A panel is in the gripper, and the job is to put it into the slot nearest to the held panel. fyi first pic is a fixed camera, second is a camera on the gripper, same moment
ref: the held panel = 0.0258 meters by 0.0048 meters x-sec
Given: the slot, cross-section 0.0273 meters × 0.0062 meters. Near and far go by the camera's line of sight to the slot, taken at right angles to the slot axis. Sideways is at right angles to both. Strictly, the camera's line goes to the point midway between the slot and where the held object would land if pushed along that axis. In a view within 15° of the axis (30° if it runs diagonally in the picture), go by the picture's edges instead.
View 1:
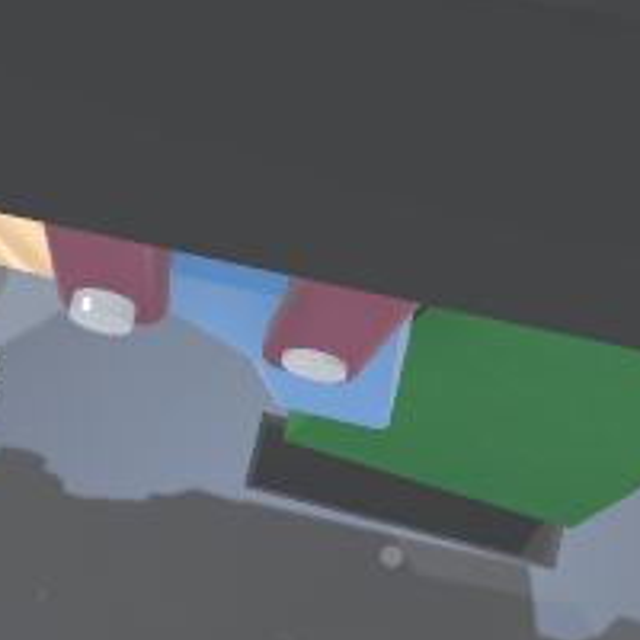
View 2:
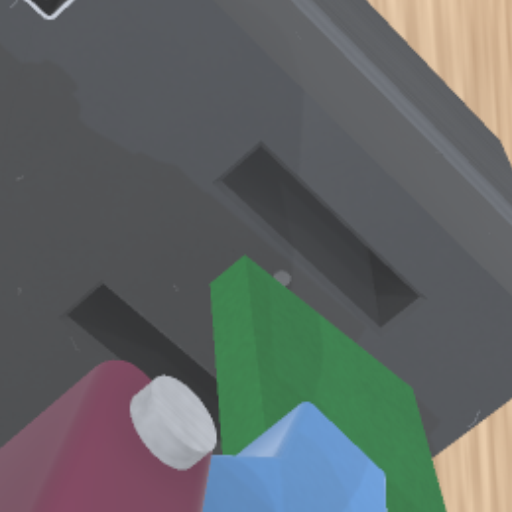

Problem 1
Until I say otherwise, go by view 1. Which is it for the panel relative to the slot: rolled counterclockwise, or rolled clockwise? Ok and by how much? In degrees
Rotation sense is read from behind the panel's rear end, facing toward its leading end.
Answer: 0 degrees
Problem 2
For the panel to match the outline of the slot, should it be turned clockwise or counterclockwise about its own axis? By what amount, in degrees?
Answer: 0 degrees
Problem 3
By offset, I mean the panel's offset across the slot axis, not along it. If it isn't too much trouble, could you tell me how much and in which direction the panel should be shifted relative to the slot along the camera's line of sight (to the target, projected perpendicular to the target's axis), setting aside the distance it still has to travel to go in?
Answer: 2.0 mm away from the camera
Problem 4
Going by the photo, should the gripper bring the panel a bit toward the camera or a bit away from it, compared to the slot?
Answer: A bit away from the camera, 2.0 mm.
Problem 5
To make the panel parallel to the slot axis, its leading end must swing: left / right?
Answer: Right
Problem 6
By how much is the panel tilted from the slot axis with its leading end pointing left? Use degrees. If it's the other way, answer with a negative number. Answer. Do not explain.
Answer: 8
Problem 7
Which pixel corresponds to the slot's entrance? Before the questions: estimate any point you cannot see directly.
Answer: (406, 489)
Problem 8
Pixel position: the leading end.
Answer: (432, 458)
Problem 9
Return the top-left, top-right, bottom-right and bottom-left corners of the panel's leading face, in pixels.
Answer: (294, 389), (581, 477), (570, 529), (282, 440)
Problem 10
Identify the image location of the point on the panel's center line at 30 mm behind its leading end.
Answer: (546, 373)
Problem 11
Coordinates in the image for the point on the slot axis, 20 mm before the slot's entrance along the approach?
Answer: (442, 427)
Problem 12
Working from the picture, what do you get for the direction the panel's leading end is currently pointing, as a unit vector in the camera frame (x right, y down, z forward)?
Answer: [-0.05, 0.30, 0.95]
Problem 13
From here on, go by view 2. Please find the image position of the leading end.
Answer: (315, 336)
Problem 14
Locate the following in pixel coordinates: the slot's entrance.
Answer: (323, 243)
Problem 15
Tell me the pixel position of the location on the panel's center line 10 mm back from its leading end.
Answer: (327, 404)
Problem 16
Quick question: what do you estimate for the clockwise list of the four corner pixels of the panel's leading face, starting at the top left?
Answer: (209, 282), (244, 253), (412, 386), (378, 412)
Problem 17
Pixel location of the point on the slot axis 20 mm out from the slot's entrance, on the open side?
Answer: (331, 339)
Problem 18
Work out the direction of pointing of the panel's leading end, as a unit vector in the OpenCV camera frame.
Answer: [-0.13, -0.50, 0.86]
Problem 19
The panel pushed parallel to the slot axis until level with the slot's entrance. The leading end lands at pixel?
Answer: (310, 254)
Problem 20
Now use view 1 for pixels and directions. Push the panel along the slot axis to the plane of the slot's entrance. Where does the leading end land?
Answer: (402, 510)
